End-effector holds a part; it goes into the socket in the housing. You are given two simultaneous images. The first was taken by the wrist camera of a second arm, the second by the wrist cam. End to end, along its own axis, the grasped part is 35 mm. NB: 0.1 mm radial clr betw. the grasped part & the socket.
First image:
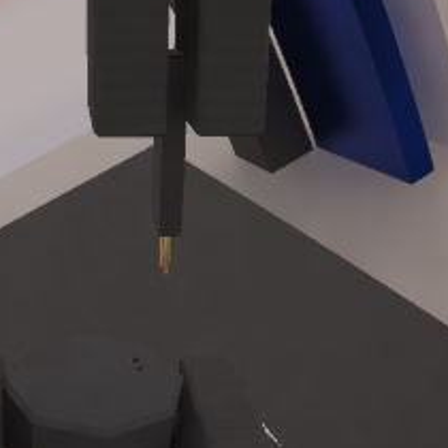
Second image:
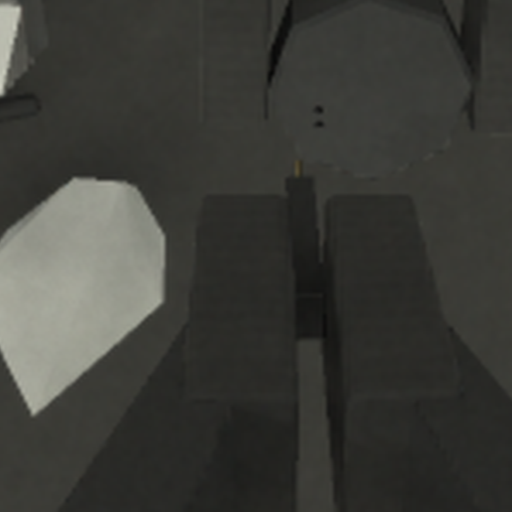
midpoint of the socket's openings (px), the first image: [137, 363]
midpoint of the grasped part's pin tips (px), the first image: [163, 268]
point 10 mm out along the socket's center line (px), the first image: [141, 313]
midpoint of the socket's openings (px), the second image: [319, 117]
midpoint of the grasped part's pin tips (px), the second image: [298, 171]
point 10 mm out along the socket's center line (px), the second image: [319, 149]
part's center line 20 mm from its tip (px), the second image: [304, 248]
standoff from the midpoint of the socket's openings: 19 mm
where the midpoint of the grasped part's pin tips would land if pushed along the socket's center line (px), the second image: [299, 108]
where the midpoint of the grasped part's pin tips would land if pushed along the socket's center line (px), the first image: [155, 367]
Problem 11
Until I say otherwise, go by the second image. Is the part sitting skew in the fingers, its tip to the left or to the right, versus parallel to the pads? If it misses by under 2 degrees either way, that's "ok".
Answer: ok
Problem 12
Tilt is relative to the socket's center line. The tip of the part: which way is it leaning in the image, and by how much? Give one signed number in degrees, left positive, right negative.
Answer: 2°
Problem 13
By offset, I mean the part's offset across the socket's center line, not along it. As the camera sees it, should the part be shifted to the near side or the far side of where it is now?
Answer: the far side
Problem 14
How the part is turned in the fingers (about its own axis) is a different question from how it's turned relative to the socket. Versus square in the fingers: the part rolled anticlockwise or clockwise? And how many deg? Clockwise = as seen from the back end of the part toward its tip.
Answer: Unclear from this view: probably between 19 degrees clockwise and 20 degrees anticlockwise. I'd look again from closer, or from another side.
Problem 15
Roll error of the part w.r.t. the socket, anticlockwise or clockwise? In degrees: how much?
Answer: Unclear from this view: somewhere between 25 degrees clockwise and 13 degrees anticlockwise. I'd look again from closer, or from another side.
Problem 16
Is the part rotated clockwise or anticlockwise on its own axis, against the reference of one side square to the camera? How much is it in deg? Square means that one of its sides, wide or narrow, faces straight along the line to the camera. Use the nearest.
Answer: Hard to tell from this view: probably between 25 degrees clockwise and 13 degrees anticlockwise. I'd look again from closer, or from another side.
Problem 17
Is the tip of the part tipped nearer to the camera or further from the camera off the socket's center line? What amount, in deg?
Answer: 3 degrees further
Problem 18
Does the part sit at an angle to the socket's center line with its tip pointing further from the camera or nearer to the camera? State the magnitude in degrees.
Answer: 3 degrees further
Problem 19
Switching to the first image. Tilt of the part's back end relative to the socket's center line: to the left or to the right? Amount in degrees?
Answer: 1 degree left
